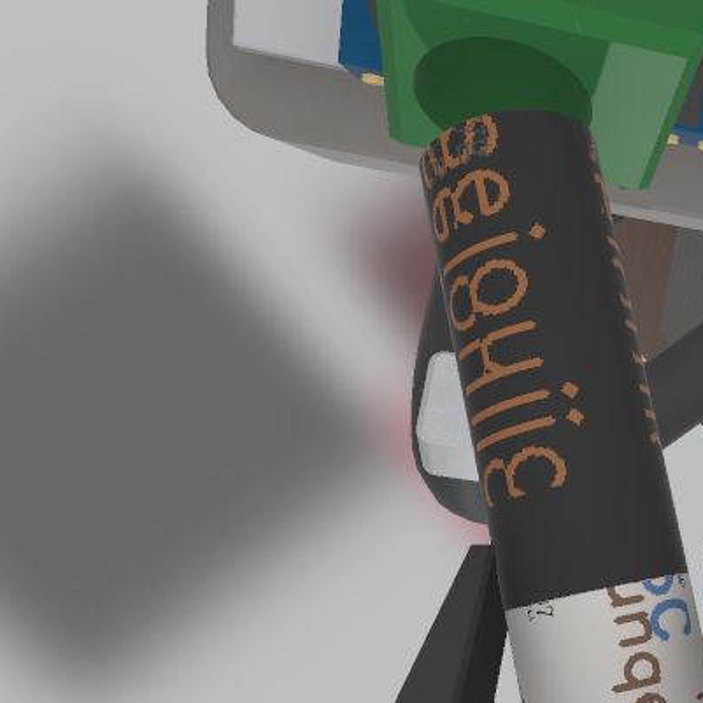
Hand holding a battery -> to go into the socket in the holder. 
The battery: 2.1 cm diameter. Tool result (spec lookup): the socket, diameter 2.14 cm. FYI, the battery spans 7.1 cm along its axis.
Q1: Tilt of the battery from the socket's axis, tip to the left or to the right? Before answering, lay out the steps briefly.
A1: Tip at (508,158)
50 mm back along its center line: (593,572)
If it were straight, that would be at (456,576)
The difference has a component of 137.7 px to the right
At about 9.22 px/mm, that's 137.7 / 9.22 = 14.9 mm
Its tail end leans asin(14.9 / 50) = 17° that way, so its tip points to the left
Final answer: Left
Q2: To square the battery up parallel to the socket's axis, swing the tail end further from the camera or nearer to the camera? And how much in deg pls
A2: Nearer, 3°
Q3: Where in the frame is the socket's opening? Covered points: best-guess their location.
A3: (503,102)
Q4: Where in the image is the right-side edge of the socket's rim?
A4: (591,121)
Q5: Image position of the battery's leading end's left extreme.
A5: (418,165)
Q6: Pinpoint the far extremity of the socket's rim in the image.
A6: (497,154)
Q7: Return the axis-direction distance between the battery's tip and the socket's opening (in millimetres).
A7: 7.3 mm
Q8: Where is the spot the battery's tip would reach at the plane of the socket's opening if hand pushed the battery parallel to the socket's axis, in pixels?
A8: (515,104)
